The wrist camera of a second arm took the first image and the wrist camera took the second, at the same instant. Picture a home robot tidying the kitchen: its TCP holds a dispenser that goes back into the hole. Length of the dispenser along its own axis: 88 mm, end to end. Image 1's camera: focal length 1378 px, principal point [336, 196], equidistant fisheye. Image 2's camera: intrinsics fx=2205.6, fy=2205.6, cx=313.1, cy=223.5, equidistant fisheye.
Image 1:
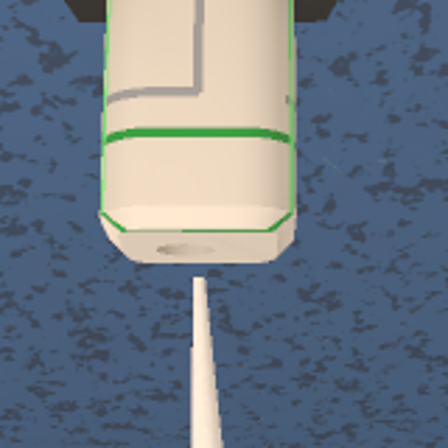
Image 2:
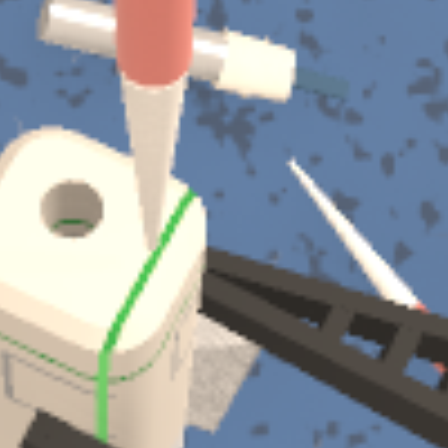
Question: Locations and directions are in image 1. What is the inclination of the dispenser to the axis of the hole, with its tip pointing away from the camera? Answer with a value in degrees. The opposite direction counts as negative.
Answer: 0

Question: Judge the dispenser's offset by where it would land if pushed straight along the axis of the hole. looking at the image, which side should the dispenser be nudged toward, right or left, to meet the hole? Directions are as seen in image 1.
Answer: left

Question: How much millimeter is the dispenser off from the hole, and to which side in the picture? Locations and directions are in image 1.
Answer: 1.6 mm to the right

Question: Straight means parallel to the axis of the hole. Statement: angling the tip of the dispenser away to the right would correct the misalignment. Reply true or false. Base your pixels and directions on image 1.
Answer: true

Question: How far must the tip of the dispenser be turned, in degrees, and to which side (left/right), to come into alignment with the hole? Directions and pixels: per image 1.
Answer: 3 degrees, right

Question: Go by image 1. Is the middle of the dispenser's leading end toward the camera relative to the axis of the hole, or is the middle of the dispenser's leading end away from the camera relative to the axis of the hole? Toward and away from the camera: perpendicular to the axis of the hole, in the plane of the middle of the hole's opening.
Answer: toward

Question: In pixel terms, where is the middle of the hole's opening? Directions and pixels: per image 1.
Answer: [185, 250]

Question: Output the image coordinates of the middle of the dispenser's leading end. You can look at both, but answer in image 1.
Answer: [199, 277]

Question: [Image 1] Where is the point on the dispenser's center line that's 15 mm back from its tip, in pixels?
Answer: [205, 416]

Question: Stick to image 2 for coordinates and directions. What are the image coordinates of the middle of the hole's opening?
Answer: [71, 209]

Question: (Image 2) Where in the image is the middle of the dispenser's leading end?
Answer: [152, 245]

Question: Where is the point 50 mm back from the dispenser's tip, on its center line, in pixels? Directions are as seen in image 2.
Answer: [154, 15]

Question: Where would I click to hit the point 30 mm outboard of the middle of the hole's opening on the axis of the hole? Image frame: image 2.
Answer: [69, 72]

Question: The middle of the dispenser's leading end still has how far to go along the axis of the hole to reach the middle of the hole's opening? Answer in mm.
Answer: 5.1 mm

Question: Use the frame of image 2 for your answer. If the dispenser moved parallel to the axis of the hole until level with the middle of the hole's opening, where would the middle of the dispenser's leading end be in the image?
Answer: [150, 266]

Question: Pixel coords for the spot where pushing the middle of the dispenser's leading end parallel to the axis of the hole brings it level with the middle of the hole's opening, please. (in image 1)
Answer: [199, 231]

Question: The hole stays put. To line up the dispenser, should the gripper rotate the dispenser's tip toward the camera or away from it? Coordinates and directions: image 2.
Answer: Rotate the tip 2° toward the camera.

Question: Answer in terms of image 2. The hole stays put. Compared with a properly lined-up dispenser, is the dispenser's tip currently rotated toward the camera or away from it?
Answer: The tip is rotated 2° away from the camera.

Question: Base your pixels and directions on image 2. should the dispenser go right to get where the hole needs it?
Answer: no
